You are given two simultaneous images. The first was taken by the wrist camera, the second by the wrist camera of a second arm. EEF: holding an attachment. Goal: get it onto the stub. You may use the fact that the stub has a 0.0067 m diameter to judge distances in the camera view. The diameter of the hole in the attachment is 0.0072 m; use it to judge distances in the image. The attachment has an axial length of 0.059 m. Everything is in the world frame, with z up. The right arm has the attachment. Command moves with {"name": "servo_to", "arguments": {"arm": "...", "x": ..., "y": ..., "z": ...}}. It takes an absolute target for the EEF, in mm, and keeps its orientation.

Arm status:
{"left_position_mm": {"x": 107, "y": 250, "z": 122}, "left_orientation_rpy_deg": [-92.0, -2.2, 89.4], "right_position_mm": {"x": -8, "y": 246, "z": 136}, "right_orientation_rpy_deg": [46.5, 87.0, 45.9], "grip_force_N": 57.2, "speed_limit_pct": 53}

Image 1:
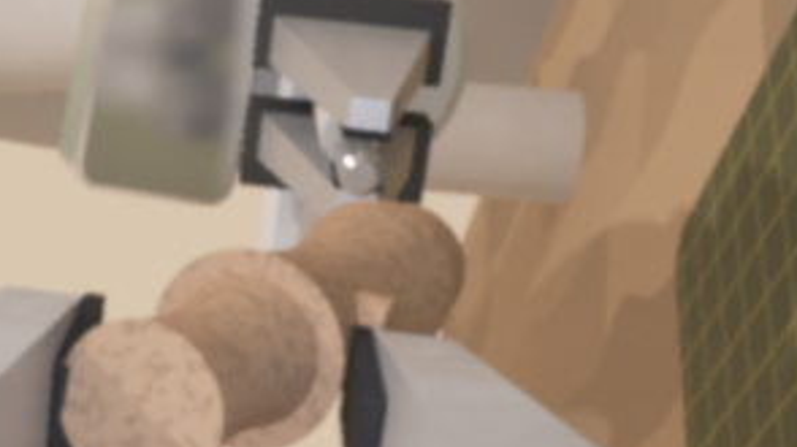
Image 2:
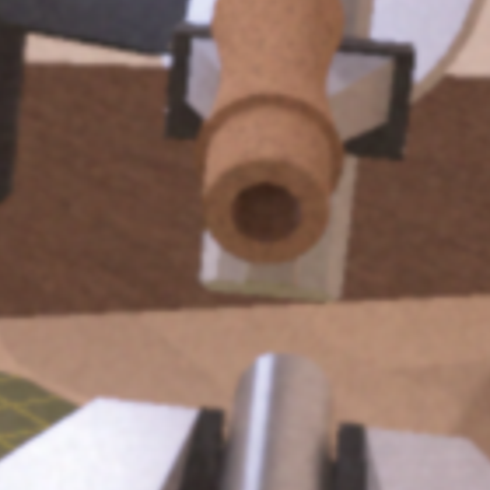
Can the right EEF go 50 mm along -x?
{"name": "servo_to", "arguments": {"arm": "right", "x": -58, "y": 246, "z": 136}}
